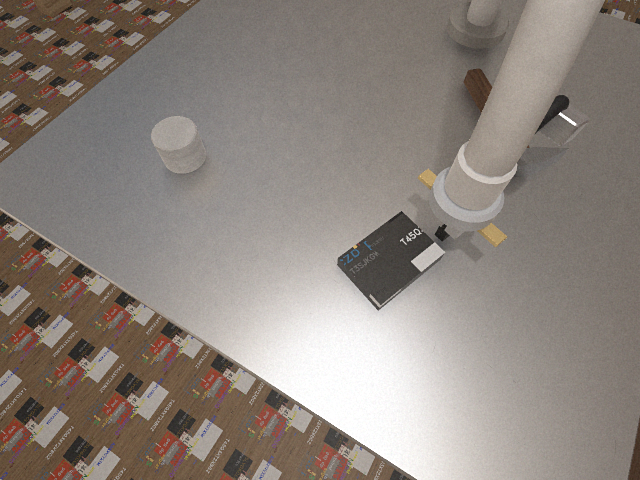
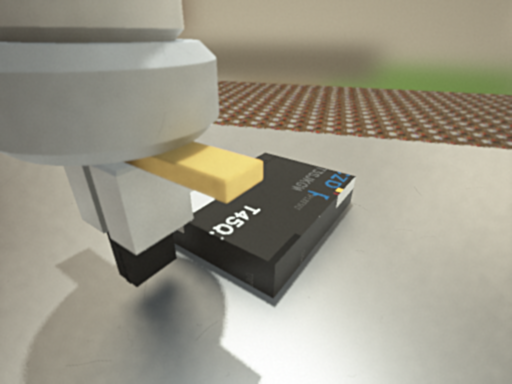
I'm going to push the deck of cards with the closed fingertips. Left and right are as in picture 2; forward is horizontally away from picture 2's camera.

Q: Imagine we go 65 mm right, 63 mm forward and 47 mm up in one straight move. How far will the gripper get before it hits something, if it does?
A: About 15 mm
